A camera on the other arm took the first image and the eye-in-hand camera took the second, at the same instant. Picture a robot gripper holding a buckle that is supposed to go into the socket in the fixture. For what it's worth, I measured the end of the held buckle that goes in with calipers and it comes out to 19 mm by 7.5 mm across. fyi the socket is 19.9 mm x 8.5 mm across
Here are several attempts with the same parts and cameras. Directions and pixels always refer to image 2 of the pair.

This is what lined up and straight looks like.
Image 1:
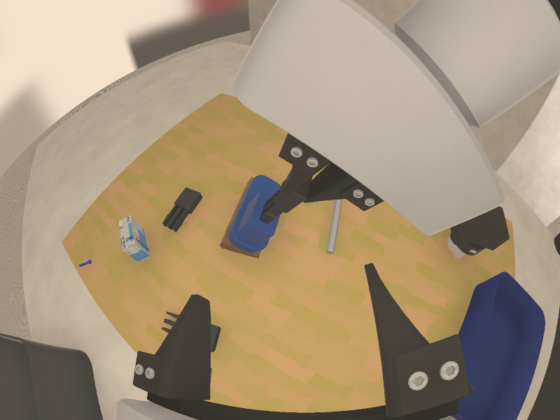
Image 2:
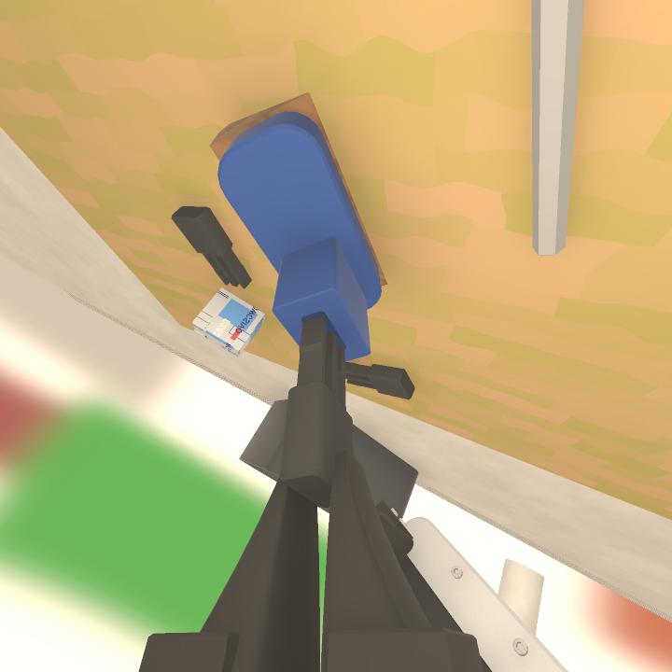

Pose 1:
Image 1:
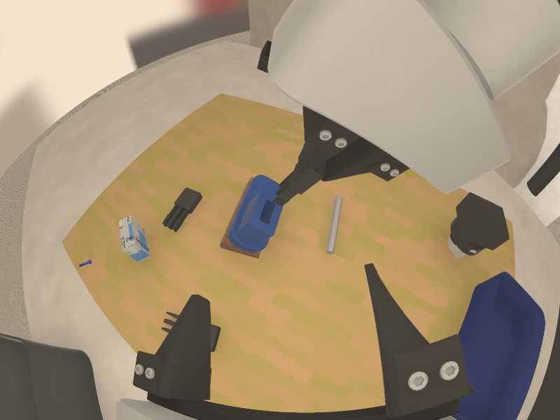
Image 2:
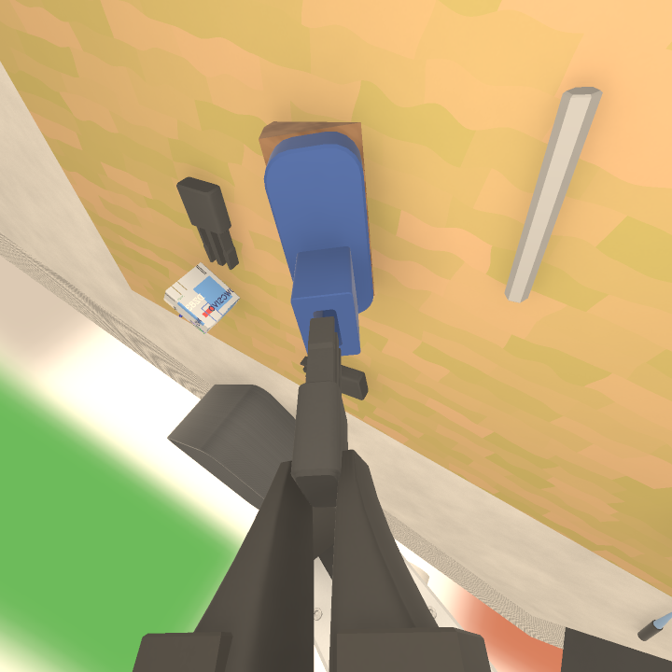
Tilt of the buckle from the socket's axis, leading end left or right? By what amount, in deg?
0°

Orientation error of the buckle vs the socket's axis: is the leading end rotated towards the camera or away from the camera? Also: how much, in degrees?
0°

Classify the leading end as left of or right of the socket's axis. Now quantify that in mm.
0.6 mm left

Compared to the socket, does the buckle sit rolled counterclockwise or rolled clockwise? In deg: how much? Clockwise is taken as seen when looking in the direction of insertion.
0°

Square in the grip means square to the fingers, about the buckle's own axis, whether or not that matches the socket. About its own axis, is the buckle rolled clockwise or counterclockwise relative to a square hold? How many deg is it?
15° clockwise
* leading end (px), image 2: (326, 335)

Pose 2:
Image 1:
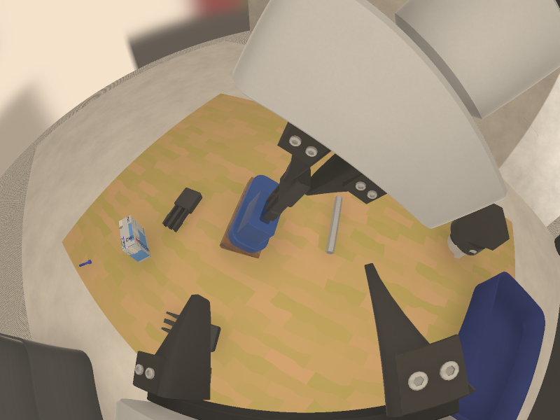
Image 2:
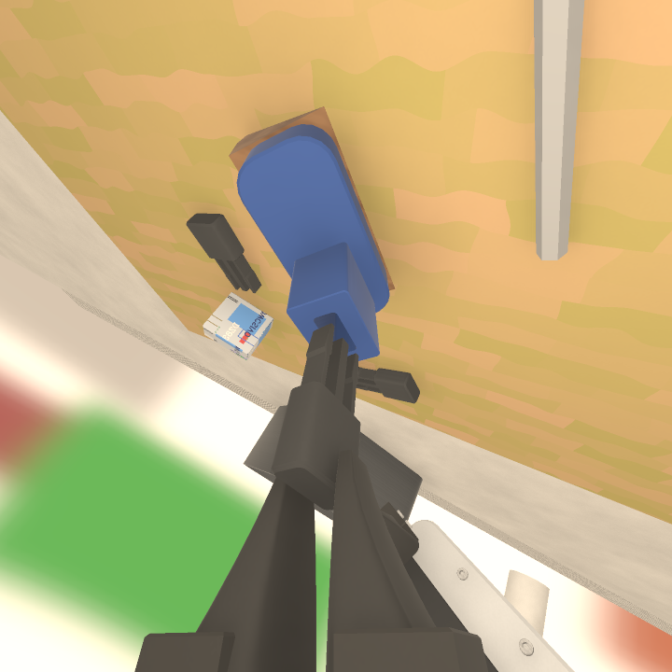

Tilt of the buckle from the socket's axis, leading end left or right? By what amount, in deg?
5° right

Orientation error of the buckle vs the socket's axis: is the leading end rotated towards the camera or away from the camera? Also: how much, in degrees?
4° away

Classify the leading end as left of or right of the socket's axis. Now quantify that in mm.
0.2 mm right

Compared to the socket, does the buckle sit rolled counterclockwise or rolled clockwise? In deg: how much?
10° counterclockwise

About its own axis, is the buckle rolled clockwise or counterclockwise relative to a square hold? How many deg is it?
10° counterclockwise
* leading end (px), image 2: (336, 344)

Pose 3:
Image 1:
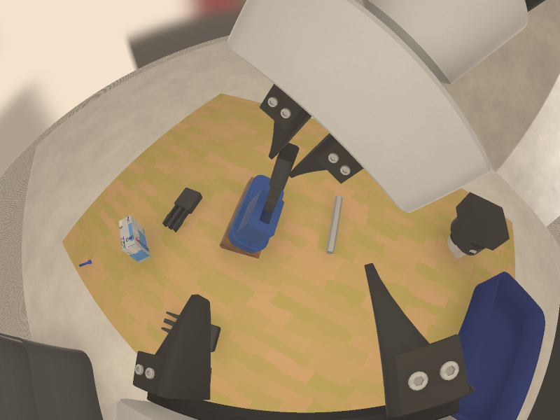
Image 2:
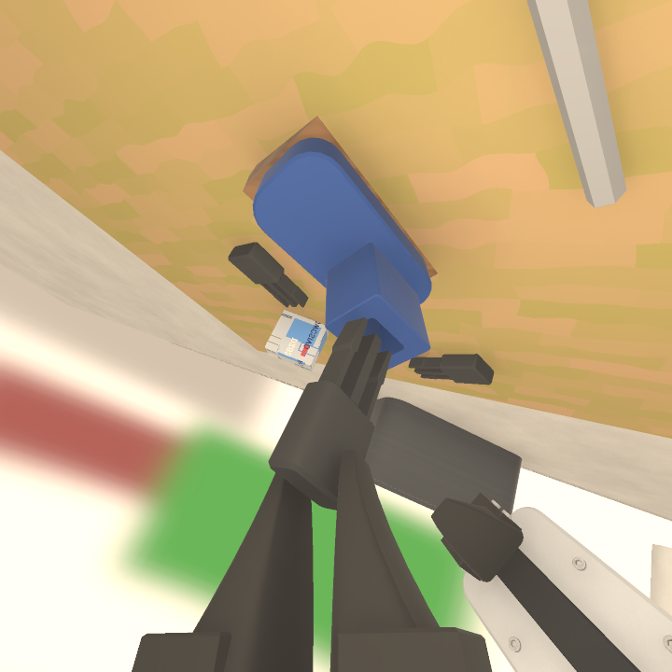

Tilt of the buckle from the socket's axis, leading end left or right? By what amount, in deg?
21° right

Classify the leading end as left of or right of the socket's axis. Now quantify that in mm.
3.3 mm left

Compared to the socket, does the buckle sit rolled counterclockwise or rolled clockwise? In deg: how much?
4° clockwise

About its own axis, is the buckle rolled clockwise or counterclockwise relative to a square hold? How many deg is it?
11° counterclockwise
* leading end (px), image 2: (369, 338)
